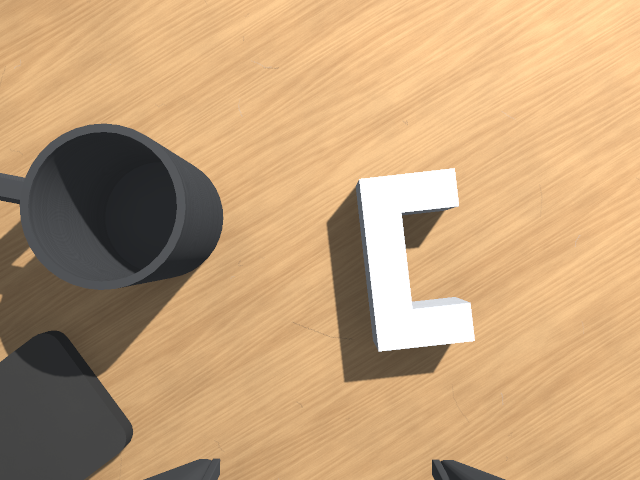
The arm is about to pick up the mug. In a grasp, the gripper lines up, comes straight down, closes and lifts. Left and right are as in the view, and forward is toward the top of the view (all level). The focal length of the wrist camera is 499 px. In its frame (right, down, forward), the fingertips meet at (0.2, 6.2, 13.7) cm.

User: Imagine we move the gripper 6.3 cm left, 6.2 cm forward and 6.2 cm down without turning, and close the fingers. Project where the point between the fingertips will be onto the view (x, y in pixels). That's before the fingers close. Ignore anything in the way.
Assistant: (168, 243)

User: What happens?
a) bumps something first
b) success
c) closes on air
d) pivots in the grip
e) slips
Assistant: c
